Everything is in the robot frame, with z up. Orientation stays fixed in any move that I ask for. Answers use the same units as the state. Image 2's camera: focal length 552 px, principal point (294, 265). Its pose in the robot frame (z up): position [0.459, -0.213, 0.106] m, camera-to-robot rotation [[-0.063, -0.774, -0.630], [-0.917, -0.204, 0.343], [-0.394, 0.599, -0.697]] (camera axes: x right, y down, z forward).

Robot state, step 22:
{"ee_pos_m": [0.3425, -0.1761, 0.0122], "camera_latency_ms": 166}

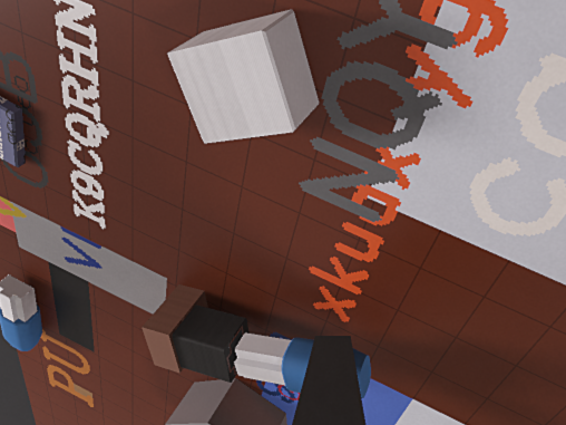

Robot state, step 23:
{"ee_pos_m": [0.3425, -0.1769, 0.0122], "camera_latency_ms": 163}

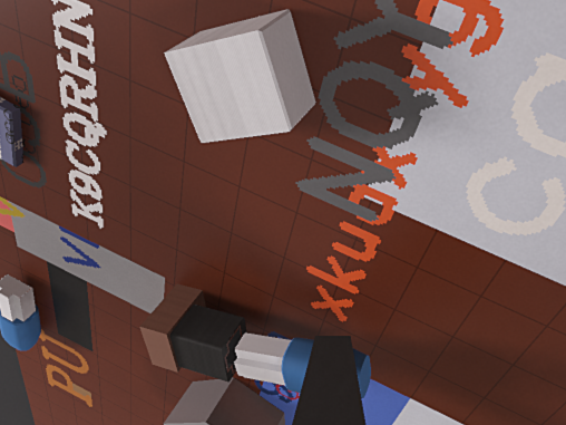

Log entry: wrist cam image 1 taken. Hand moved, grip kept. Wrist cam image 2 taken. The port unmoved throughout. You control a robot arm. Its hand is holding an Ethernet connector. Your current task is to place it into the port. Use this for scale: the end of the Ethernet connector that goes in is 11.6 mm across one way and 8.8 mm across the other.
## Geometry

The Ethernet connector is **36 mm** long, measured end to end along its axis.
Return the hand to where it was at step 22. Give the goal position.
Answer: [0.3425, -0.1761, 0.0122]
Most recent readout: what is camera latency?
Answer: 163 ms
